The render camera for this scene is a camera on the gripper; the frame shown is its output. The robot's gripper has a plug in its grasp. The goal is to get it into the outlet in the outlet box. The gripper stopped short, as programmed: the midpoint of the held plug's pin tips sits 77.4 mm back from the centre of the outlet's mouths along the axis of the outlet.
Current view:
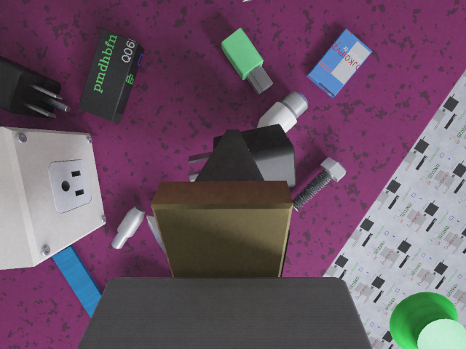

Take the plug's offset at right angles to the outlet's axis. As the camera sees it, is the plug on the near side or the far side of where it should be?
the near side
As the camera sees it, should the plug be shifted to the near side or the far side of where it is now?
the far side
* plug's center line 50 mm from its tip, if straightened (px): [273, 164]
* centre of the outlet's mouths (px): [72, 184]
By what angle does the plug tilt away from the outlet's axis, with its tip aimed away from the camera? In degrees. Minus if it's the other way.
1
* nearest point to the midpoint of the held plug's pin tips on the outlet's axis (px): [192, 172]
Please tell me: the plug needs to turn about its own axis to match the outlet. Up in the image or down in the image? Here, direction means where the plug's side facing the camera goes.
up
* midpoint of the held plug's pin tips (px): [190, 173]
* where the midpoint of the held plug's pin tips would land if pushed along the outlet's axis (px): [65, 185]
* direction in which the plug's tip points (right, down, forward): [-0.98, 0.20, 0.04]
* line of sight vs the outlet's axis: 53°
